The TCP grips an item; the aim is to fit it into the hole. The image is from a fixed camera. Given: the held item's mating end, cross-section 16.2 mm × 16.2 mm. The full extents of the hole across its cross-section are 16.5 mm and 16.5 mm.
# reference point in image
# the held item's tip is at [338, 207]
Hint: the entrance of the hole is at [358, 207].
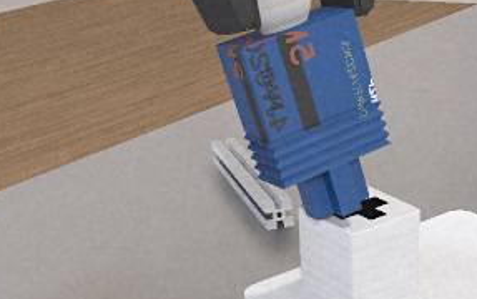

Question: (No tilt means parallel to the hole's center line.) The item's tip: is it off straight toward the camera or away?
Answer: Toward, by 4°.
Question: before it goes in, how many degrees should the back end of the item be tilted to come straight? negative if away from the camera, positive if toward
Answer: +4°
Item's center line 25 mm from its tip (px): [310, 115]
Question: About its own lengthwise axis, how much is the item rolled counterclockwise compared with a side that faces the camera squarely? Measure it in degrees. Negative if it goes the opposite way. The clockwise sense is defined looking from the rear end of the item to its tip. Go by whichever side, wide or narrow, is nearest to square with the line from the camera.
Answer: 22
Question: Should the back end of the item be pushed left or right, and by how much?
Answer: Right, 15°
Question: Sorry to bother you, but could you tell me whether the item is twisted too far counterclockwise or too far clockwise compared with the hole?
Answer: Clockwise
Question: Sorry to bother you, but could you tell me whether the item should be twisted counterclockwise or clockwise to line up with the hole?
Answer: Counterclockwise
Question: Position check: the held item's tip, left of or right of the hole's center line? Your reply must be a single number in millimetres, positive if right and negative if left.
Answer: -5.3
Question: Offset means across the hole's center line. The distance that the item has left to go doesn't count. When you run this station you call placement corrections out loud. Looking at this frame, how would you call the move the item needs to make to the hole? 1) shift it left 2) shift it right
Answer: 2
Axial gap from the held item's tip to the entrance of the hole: 2.1 mm
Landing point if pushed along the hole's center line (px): [338, 214]
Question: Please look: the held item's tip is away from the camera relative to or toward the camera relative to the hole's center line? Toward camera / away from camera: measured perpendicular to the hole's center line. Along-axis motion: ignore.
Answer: Toward
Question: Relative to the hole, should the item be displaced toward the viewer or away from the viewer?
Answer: Away from the viewer
